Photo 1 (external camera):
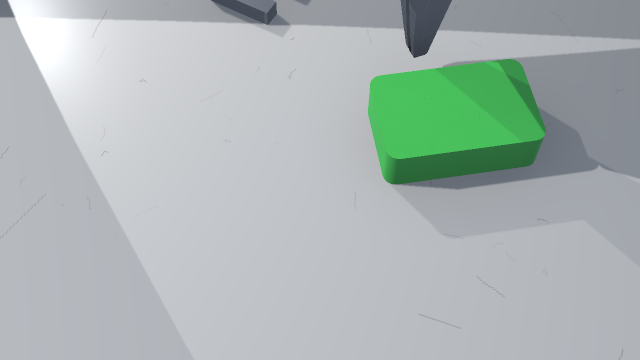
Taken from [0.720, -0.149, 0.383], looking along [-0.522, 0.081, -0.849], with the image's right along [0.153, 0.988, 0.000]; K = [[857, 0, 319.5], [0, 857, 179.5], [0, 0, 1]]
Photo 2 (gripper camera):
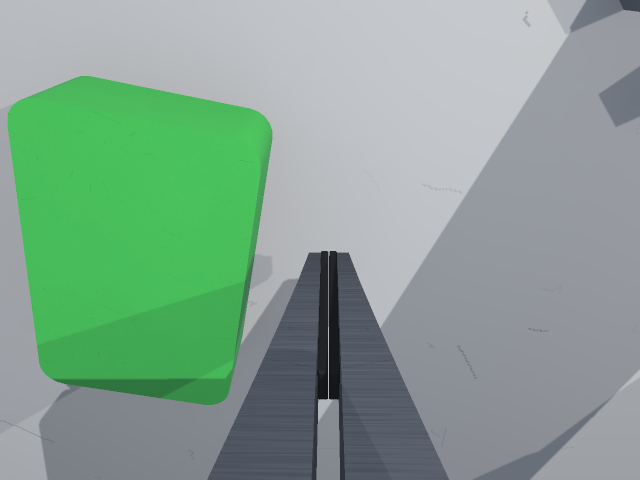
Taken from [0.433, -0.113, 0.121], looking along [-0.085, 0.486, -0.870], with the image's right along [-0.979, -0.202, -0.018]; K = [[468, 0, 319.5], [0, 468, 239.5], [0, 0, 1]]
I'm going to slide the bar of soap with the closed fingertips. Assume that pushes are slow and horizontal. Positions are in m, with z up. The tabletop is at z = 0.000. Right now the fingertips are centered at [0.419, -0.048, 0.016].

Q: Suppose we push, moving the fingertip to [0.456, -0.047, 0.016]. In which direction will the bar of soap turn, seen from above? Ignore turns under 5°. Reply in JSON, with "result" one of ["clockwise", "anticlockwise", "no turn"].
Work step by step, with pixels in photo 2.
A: The push goes from [328, 262] to [188, 239].
In photo 2, it goes mostly left.
The center of mass is at [152, 254]. Projected to the push's height, it's at [147, 262].
The push's line passes above the center of mass.
Pushing left, above the center of mass, turns it counterclockwise.
Answer: {"result": "anticlockwise"}
